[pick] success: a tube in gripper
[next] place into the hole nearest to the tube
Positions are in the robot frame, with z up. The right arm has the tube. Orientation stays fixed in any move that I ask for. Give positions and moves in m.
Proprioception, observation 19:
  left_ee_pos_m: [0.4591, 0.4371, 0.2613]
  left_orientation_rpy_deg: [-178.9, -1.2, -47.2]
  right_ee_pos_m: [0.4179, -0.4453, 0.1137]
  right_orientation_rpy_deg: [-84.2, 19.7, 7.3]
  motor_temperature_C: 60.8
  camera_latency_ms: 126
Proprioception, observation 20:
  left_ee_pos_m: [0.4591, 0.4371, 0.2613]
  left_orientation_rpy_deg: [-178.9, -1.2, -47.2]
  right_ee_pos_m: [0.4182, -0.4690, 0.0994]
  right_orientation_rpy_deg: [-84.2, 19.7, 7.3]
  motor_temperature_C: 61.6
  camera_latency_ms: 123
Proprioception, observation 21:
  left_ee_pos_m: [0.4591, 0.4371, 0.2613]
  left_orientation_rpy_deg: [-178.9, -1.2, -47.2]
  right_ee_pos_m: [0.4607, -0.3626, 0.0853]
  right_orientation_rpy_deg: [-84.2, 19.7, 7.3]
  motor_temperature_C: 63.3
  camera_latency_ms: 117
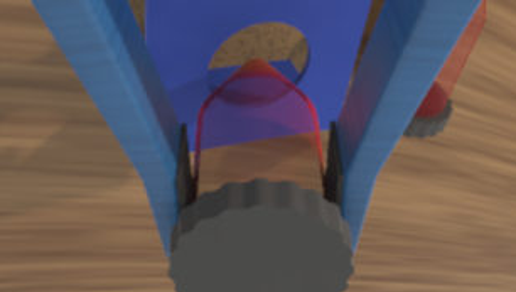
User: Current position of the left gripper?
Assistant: [0.4591, 0.4371, 0.2613]

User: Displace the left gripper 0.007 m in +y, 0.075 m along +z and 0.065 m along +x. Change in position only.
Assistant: [0.0650, 0.0070, 0.0750]

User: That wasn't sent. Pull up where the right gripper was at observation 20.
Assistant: [0.4182, -0.4690, 0.0994]

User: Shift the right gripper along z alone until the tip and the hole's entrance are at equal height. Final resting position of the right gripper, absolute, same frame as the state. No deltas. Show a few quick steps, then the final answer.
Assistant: Now at [0.4607, -0.3626, 0.0853]
Move by [0.0000, 0.0000, -0.0014]
x: 0.4607 + 0.0000 = 0.4607
y: -0.3626 + 0.0000 = -0.3626
z: 0.0853 - 0.0014 = 0.0839
=> [0.4607, -0.3626, 0.0839]
